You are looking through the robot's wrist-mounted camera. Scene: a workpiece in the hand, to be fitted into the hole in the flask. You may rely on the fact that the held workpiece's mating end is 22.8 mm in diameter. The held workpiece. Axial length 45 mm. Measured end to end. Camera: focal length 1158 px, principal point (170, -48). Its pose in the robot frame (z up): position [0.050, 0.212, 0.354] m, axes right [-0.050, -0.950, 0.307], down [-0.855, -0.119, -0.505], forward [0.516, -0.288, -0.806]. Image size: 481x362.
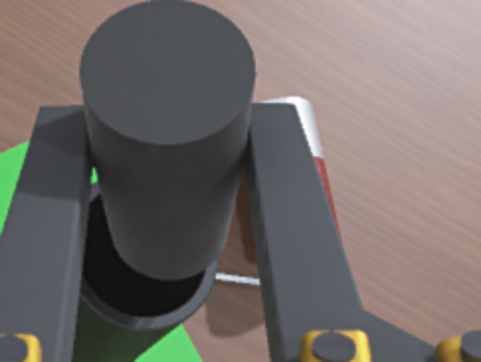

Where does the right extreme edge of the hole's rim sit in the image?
(207, 254)
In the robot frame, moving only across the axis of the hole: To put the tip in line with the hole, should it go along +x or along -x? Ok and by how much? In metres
0.0026 m -x
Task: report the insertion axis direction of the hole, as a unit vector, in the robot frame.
[0.00, 0.00, -1.00]
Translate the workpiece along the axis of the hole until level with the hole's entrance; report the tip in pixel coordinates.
(161, 233)
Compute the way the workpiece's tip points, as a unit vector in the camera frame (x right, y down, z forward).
[0.01, 0.65, 0.76]
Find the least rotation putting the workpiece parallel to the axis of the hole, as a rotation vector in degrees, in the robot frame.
[18, -10, 0]
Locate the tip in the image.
(169, 224)
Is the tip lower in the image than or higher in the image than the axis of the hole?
Higher
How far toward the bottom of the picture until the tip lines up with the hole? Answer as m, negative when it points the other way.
0.0028
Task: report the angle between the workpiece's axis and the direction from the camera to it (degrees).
28
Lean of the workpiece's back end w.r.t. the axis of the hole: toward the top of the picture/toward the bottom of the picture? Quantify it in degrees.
9° up
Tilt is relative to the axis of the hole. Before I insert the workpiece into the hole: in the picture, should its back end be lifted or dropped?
Dropped
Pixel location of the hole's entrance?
(142, 247)
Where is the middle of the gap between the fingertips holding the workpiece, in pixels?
(168, 133)
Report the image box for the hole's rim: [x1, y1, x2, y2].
[75, 181, 207, 317]
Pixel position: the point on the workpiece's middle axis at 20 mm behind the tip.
(168, 162)
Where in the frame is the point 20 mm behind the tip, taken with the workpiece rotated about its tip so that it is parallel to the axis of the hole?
(210, 183)
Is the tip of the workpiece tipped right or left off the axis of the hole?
Right
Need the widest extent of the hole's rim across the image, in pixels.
140
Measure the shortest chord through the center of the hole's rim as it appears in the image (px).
127
